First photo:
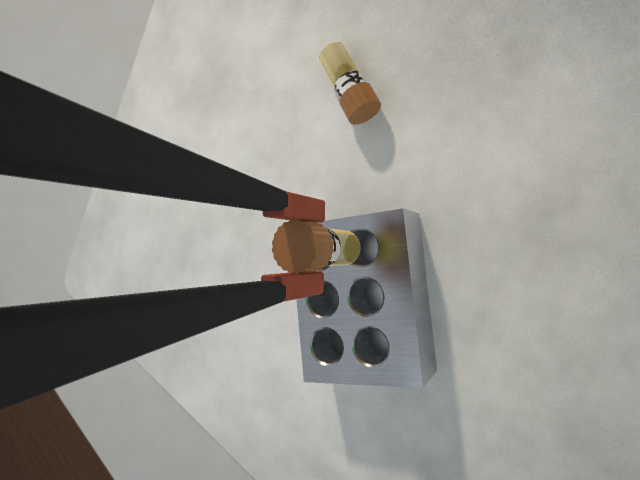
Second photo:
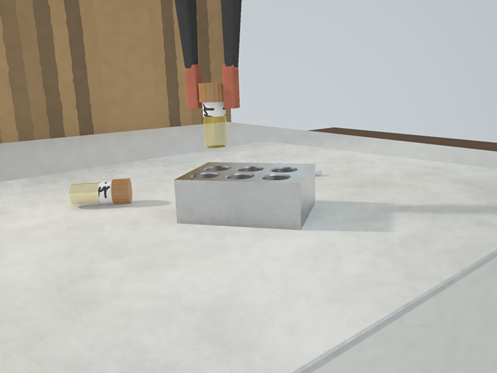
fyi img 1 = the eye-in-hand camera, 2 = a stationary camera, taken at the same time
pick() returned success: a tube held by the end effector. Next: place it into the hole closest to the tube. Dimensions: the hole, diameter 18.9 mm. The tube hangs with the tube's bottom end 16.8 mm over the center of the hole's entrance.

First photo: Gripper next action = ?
It's lined up and straight, so slide it straight in.
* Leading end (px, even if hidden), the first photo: (345,247)
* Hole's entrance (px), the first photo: (360,247)
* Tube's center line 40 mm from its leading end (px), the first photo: (302,246)
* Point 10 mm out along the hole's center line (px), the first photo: (352,247)
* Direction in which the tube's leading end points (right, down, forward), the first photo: [0.47, 0.03, 0.88]
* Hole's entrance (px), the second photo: (217,168)
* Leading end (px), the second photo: (216,146)
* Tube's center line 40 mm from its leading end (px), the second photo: (213,92)
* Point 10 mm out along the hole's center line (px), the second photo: (217,155)
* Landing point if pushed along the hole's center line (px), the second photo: (217,168)
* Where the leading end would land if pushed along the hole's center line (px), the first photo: (359,248)

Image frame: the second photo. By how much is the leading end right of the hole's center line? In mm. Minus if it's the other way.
-0.2
